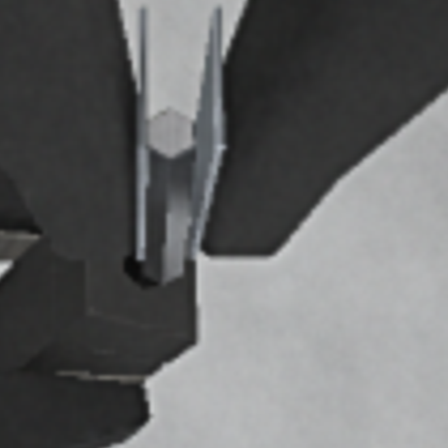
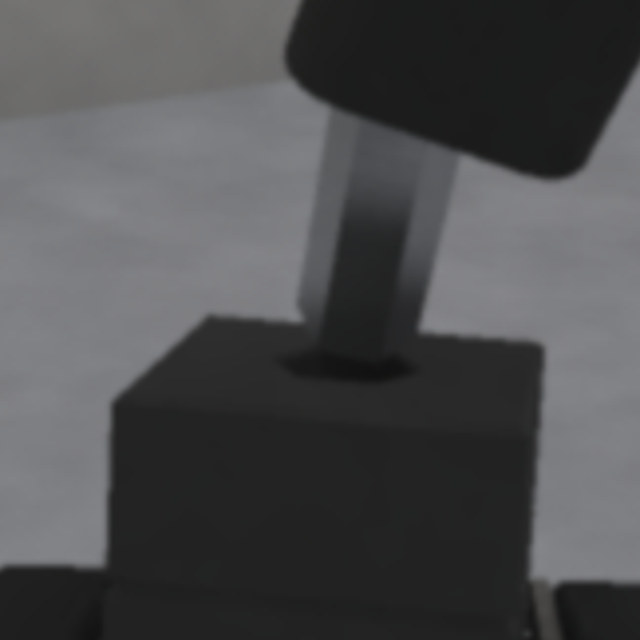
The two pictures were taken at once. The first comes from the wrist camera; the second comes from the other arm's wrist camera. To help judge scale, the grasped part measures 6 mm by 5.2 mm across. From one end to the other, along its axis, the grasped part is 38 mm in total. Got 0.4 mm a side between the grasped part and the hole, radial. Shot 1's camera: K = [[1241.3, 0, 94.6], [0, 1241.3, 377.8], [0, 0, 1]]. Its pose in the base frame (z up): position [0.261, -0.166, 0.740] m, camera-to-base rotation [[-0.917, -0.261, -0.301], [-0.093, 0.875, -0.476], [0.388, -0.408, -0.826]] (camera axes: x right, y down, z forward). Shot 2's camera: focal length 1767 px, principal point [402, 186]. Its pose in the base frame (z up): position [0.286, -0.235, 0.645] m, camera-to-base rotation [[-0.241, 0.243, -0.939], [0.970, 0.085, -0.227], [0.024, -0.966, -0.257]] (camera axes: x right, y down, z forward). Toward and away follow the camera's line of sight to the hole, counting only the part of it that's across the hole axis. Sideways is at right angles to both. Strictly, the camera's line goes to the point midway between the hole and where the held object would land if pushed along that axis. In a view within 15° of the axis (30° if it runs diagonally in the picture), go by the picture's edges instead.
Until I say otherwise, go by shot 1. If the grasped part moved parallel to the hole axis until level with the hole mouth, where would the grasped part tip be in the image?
[156, 269]

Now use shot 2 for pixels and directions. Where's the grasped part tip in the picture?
[356, 323]

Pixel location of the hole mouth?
[347, 364]

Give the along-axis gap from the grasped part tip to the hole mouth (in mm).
1.5

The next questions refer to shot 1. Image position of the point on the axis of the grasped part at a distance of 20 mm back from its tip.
[166, 203]

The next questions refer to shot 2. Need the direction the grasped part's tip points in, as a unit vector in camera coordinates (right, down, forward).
[-0.16, 0.75, 0.65]

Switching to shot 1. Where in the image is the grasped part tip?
[162, 264]

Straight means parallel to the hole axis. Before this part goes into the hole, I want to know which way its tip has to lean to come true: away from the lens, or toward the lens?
Toward the lens

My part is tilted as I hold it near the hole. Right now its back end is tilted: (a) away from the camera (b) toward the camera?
b

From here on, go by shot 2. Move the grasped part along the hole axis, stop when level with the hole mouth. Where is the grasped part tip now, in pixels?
[354, 355]

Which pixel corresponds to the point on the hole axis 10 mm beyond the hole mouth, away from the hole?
[358, 150]

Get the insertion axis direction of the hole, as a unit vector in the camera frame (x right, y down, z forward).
[-0.06, 0.99, 0.14]

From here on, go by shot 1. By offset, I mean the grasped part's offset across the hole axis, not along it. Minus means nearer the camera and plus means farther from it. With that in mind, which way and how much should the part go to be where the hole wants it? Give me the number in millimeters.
-1.3 mm

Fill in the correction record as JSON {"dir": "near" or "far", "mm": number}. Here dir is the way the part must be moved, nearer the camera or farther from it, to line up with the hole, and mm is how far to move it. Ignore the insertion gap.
{"dir": "near", "mm": 1.3}

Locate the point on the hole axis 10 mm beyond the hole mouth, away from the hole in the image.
[186, 229]

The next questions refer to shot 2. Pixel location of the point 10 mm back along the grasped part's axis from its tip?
[388, 164]

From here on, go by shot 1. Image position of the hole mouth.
[143, 265]
